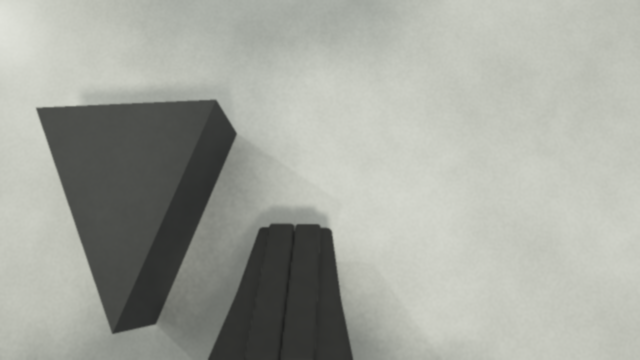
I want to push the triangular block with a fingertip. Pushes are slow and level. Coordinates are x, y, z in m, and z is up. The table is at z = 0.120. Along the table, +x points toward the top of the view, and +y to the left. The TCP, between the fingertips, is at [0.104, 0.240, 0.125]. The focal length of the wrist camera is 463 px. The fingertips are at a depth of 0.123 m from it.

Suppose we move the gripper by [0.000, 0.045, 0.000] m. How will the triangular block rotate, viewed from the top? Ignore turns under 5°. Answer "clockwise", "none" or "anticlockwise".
clockwise
